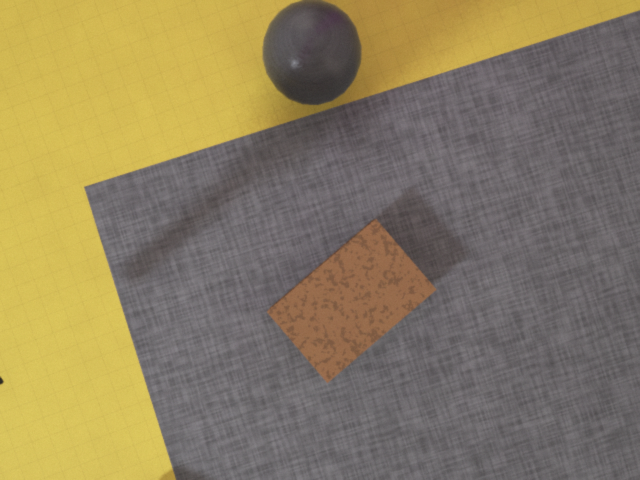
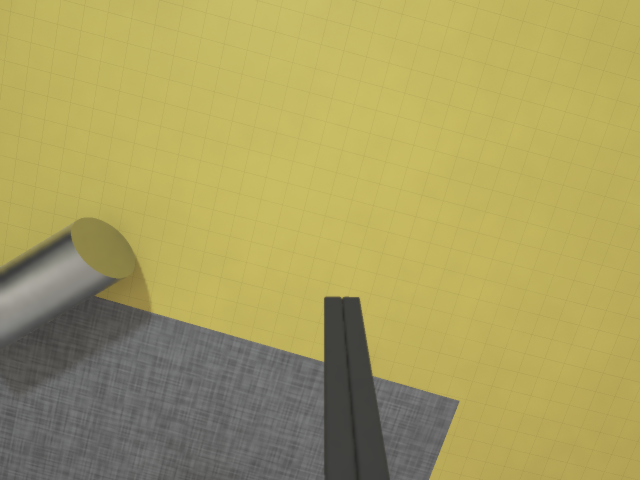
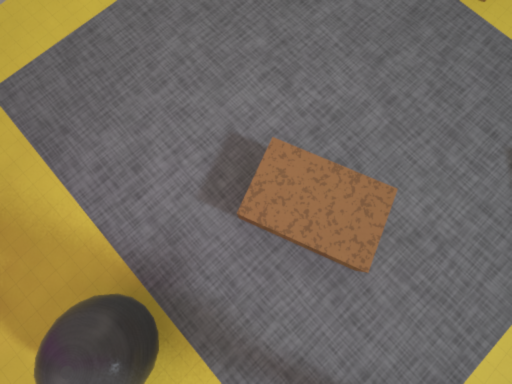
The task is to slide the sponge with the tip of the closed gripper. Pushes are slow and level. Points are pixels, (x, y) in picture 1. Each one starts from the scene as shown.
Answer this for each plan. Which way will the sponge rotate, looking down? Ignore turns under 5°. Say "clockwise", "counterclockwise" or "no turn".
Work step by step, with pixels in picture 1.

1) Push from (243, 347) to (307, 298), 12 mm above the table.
Center of mass: (350, 298)
Looking along the push, its line passes 19 mm left of the center of mass.
Pushing on the left turns it clockwise.
Answer: clockwise

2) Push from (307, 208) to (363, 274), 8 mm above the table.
Center of mass: (350, 298)
Looking along the push, its line passes 19 mm left of the center of mass.
Pushing on the left turns it clockwise.
Answer: clockwise

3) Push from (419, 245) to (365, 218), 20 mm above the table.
Center of mass: (350, 298)
Looking along the push, its line passes 57 mm right of the center of mass.
Pushing on the right turns it counterclockwise.
Answer: counterclockwise

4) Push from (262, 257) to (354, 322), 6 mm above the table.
Center of mass: (350, 298)
Looking along the push, its line passes 14 mm right of the center of mass.
Pushing on the right turns it counterclockwise.
Answer: counterclockwise

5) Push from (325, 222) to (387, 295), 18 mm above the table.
Center of mass: (350, 298)
Looking along the push, its line passes 22 mm left of the center of mass.
Pushing on the left turns it clockwise.
Answer: clockwise
